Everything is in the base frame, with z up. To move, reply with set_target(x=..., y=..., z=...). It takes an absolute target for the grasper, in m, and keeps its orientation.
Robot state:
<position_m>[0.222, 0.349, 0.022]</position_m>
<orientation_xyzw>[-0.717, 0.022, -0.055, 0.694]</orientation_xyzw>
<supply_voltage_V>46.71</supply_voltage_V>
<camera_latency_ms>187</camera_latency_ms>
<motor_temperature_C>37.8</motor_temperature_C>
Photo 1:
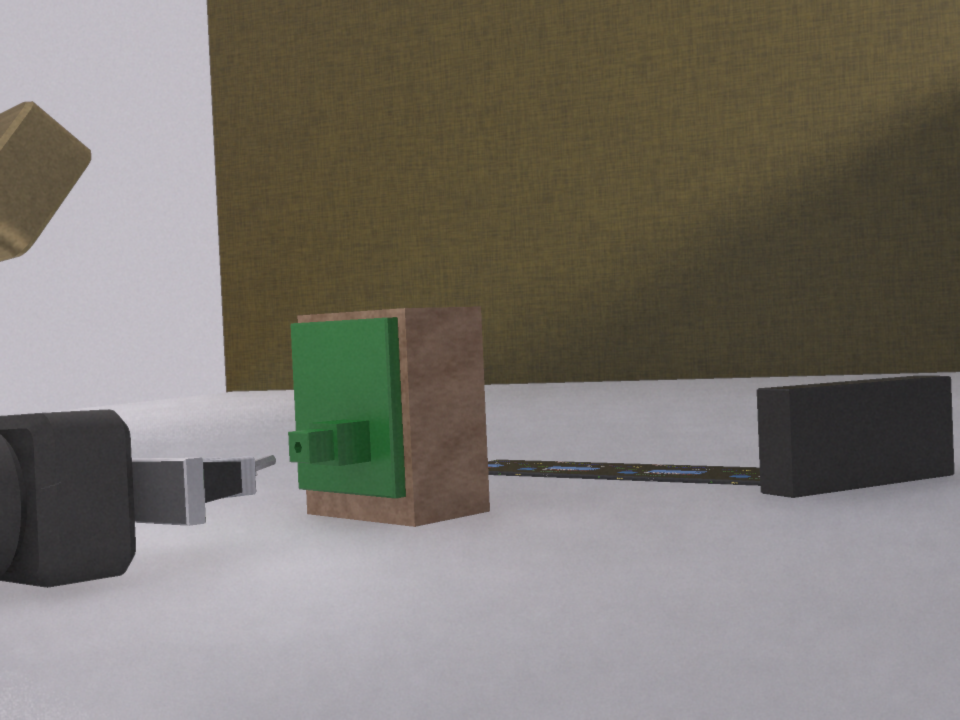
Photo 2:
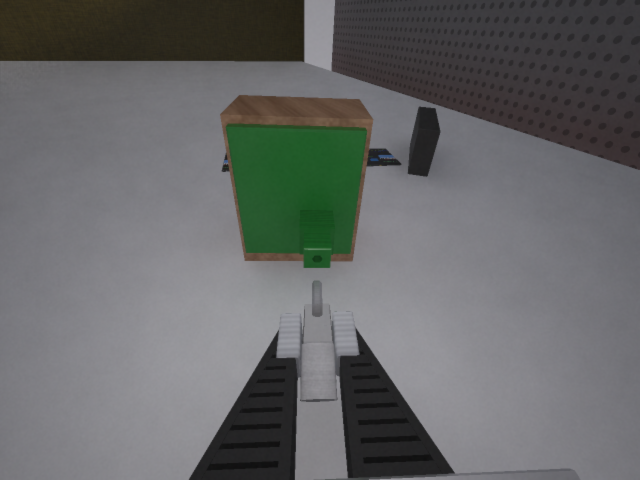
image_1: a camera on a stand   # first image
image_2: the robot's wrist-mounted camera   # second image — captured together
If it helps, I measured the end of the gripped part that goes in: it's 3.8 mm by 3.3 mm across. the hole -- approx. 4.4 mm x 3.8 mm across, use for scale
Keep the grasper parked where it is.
set_target(x=0.222, y=0.349, z=0.022)
